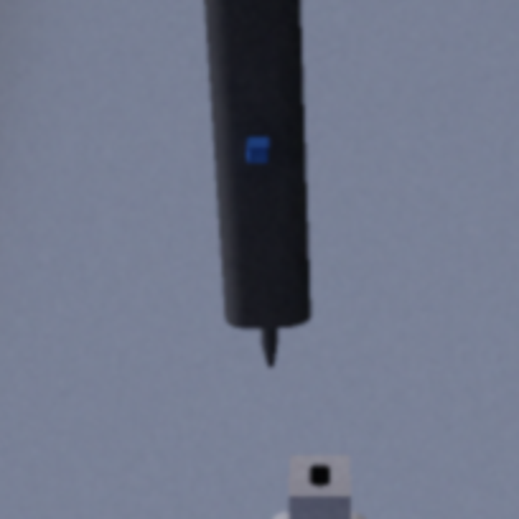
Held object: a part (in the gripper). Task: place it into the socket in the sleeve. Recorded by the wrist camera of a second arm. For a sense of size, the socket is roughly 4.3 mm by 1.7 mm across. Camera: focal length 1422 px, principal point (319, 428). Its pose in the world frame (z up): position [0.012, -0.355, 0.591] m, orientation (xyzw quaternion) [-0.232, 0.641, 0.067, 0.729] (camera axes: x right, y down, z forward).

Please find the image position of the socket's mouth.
(319, 475)

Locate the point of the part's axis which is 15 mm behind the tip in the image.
(262, 179)

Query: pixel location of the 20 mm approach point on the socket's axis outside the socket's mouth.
(319, 236)

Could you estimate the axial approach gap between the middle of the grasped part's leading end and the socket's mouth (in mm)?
9.8

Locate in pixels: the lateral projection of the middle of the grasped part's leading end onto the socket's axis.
(319, 362)

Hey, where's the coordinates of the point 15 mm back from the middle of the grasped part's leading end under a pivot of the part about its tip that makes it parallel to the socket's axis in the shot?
(268, 173)

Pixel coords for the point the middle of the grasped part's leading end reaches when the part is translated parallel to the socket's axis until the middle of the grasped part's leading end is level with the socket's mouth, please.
(272, 475)

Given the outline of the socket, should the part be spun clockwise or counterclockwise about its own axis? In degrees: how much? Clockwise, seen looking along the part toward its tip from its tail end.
1 degree clockwise

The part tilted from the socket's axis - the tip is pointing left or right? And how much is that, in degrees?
2 degrees right

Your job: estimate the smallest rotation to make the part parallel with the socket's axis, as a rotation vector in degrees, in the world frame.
[1, 1, 5]

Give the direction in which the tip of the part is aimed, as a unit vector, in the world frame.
[0.10, 0.97, -0.21]

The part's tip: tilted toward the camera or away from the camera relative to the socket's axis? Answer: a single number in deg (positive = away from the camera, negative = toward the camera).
5

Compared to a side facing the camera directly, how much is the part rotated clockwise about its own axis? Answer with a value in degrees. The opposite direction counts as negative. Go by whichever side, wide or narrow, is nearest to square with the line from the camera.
2

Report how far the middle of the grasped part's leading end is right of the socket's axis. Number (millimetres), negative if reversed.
-3.8

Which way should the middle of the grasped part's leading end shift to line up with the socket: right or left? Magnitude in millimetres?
3.8 mm right
